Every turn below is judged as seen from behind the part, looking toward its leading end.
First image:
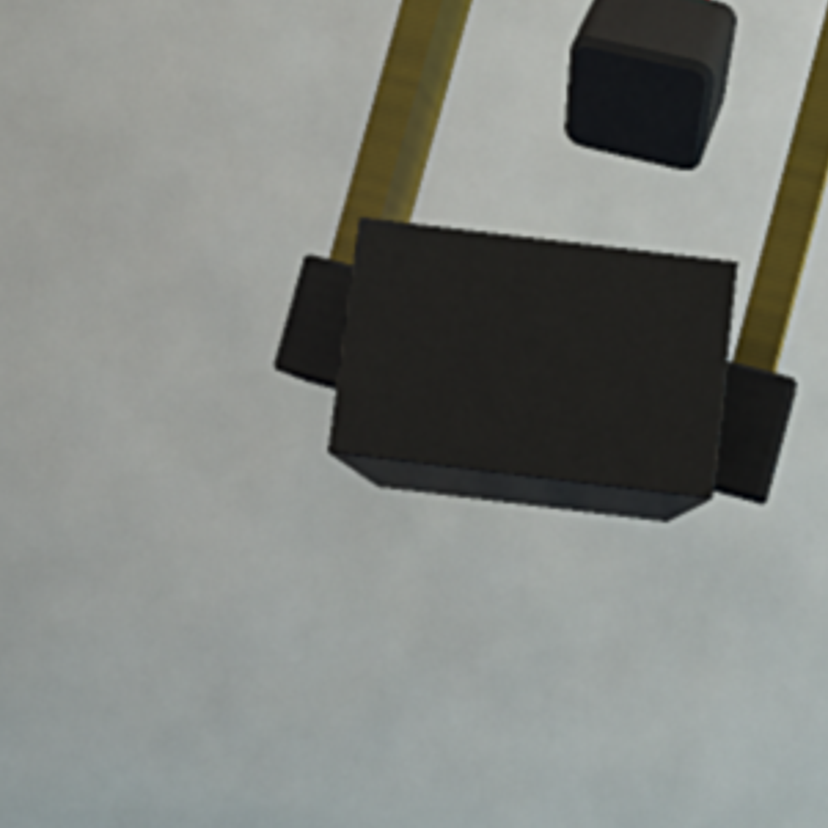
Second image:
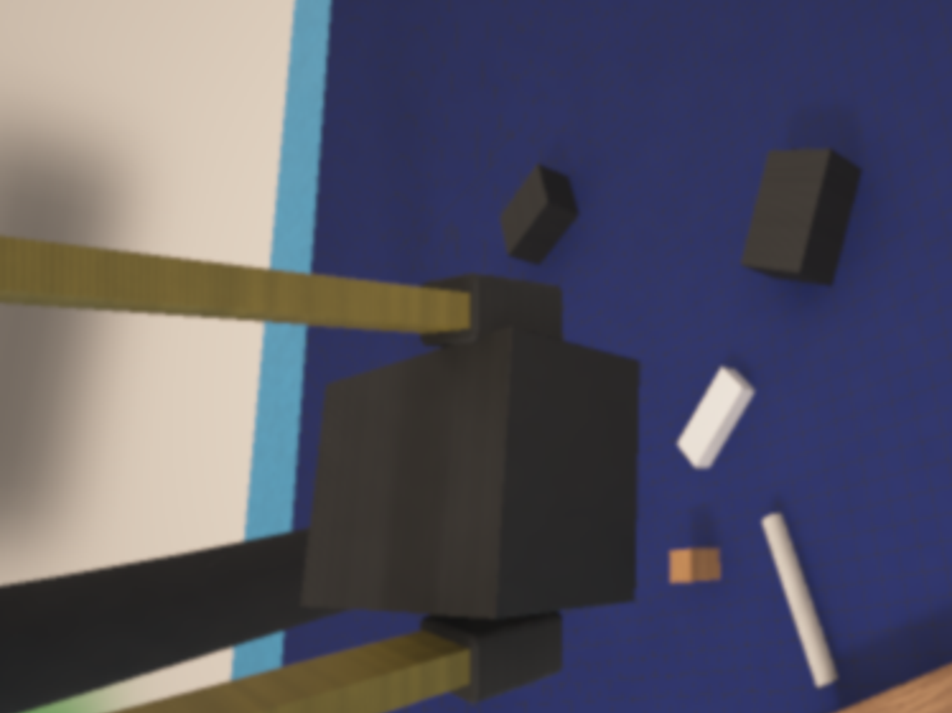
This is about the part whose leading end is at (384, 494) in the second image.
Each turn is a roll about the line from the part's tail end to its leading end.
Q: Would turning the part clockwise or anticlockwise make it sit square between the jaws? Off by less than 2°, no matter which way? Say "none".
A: anticlockwise
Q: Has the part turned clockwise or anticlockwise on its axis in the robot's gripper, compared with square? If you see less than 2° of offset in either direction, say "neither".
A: clockwise
